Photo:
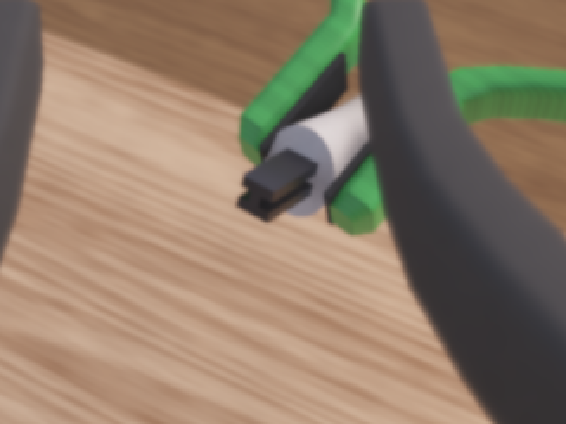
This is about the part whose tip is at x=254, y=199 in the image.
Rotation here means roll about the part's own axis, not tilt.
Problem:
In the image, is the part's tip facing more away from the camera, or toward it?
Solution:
Toward

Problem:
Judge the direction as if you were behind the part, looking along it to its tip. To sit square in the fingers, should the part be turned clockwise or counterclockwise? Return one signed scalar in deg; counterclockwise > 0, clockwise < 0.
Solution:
10

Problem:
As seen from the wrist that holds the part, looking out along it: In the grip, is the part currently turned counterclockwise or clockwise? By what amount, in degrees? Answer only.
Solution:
10° clockwise

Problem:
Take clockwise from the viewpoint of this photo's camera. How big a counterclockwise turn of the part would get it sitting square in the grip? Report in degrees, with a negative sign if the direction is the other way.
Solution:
-10

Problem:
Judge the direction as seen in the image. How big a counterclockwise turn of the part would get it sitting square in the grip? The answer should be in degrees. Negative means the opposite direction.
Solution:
-10
